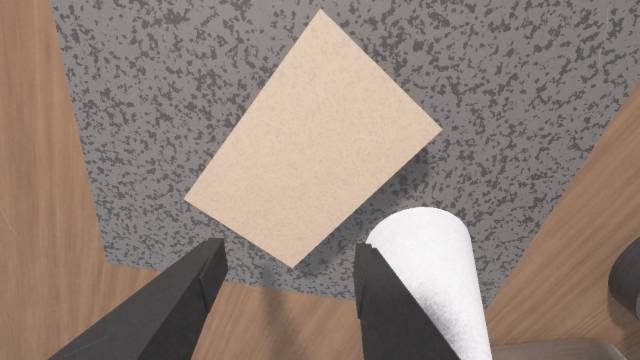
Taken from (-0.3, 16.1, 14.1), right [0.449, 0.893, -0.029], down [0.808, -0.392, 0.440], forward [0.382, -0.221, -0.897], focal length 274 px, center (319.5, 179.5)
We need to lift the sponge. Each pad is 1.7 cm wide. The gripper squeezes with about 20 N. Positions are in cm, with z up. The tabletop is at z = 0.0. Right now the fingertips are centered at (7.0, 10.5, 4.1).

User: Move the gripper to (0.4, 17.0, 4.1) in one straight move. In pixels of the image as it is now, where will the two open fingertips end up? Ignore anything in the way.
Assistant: (270, 51) and (454, 56)

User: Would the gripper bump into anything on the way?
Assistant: No.

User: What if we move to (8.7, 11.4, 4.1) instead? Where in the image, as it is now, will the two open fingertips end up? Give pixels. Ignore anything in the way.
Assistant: (260, 273) and (383, 278)

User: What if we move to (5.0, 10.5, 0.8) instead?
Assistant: (225, 188) and (334, 192)

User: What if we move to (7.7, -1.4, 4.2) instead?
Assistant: (66, 332) and (170, 337)

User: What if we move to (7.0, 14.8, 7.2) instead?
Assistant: (297, 275) and (477, 282)

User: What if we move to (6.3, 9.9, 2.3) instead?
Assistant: (220, 227) and (335, 231)

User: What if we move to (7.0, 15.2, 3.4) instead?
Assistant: (314, 210) and (446, 214)
